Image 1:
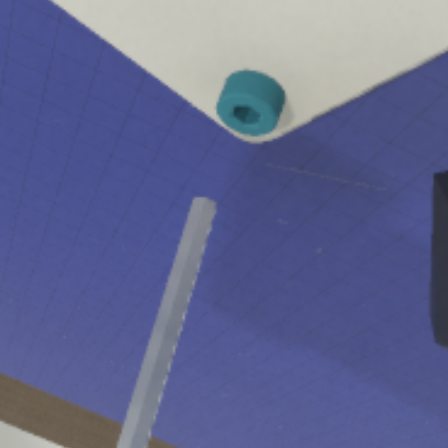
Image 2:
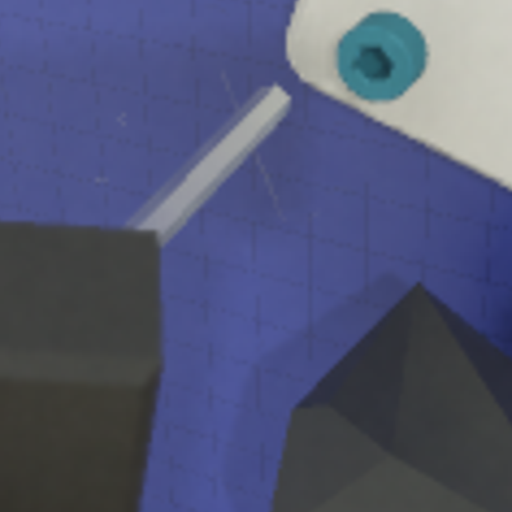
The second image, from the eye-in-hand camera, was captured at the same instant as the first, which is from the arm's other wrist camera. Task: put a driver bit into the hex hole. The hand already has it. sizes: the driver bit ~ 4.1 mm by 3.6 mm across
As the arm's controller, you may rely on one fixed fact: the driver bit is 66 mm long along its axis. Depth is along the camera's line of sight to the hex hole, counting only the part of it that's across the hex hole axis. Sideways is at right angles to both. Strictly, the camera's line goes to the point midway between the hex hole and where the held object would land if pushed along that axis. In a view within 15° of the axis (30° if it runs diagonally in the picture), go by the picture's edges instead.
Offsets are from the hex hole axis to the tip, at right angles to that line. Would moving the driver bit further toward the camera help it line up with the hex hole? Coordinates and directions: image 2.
Yes
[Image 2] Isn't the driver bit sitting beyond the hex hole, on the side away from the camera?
Yes
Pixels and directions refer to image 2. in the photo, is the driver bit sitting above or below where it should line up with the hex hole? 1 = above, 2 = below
1
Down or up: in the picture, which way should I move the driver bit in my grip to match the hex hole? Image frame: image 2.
down
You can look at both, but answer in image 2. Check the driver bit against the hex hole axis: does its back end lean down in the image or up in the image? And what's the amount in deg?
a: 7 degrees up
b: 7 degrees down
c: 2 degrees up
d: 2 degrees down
d
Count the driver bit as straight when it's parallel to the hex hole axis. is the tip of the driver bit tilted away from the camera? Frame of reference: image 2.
no
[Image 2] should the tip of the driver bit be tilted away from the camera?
yes
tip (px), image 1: (205, 202)
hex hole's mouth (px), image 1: (245, 117)
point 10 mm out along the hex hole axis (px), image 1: (226, 169)
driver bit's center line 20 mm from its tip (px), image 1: (169, 320)
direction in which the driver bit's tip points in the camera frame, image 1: [0.28, -0.87, 0.41]
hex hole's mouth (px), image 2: (372, 65)
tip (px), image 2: (274, 99)
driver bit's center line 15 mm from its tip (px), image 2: (210, 165)
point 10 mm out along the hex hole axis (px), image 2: (337, 100)
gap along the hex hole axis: 13.0 mm
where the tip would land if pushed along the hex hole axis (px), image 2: (324, 54)
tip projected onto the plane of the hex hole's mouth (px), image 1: (230, 135)
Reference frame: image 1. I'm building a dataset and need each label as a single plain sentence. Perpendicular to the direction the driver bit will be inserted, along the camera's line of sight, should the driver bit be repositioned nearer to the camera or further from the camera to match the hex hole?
It should be repositioned nearer to the camera.
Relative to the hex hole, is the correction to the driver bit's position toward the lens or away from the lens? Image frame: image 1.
Toward the lens
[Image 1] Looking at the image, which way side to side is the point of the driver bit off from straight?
Left
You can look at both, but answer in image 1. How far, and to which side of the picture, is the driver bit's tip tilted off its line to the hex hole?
3° to the left
